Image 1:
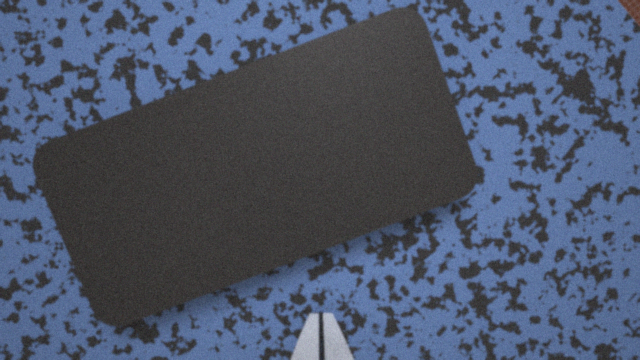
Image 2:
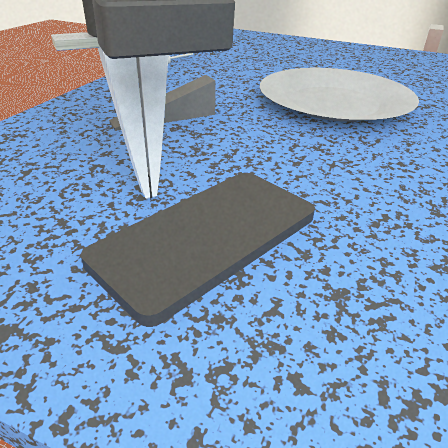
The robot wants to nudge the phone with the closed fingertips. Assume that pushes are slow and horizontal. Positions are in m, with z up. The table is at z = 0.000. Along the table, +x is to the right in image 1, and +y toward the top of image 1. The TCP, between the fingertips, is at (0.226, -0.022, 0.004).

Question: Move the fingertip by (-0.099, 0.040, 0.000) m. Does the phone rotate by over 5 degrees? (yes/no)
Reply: yes

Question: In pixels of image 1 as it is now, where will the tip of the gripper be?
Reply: (74, 228)

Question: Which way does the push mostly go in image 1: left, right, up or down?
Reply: left

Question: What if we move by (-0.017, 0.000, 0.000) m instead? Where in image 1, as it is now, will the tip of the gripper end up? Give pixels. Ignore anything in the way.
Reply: (278, 325)
